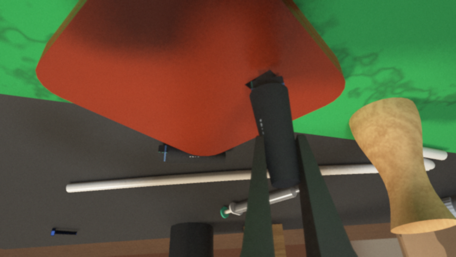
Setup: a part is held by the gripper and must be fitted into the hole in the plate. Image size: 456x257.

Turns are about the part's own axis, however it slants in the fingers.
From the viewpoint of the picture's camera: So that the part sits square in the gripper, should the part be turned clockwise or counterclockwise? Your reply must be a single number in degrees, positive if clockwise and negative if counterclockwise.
8
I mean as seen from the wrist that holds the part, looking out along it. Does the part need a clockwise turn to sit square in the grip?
yes
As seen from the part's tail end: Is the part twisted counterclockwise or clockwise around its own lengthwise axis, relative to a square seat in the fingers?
counterclockwise
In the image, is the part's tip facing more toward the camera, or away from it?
away
